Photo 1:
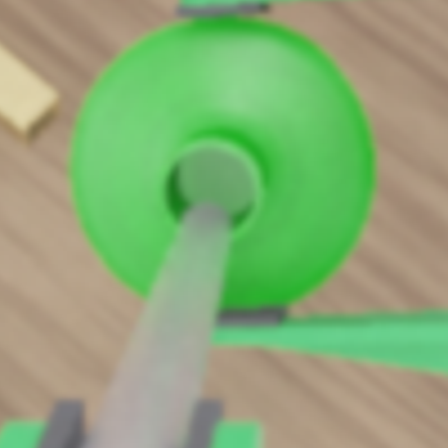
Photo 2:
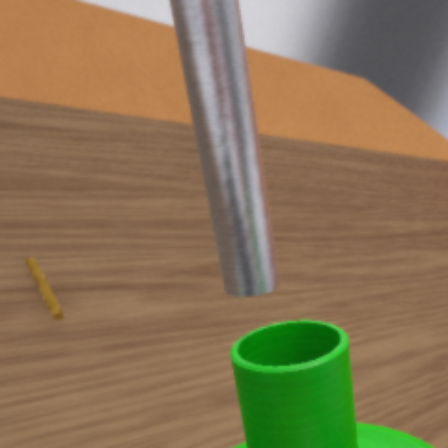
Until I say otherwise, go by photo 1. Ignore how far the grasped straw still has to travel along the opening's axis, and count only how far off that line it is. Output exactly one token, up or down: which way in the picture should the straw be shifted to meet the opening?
up

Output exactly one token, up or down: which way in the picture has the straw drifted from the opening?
down

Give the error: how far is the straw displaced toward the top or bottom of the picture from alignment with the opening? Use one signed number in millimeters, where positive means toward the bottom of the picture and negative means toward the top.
+5.1 mm

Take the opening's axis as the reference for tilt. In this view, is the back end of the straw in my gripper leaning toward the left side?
No

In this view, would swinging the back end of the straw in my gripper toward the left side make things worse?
No

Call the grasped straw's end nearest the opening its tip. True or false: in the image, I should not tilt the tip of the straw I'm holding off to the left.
True
